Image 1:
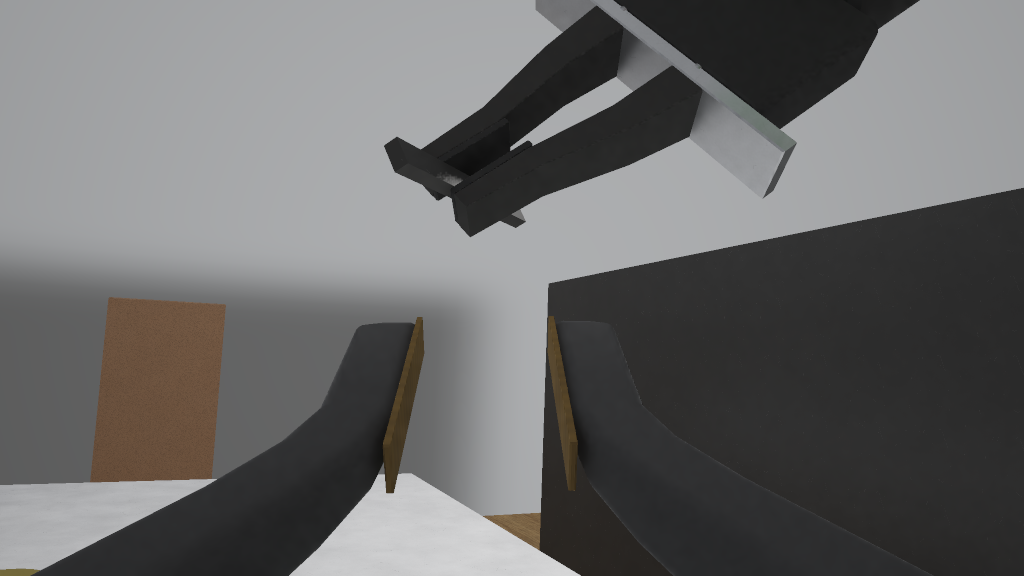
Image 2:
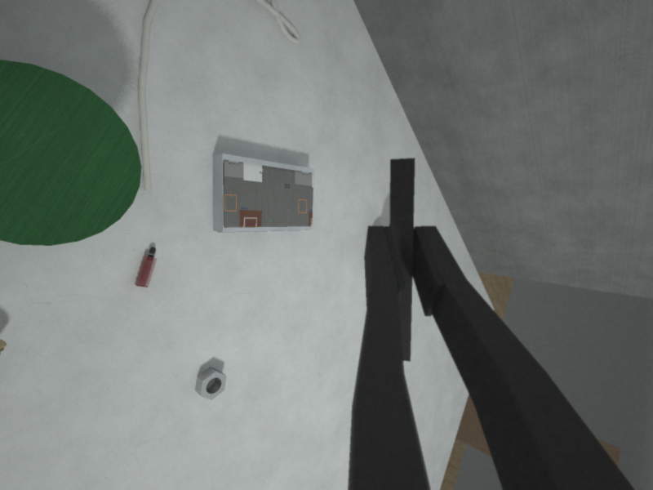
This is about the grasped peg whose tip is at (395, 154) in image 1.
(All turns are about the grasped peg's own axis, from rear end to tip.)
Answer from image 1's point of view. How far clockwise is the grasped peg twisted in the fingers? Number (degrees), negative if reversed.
18.3
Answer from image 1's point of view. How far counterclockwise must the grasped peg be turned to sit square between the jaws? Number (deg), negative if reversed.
18.3
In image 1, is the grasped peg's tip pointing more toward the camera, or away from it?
toward
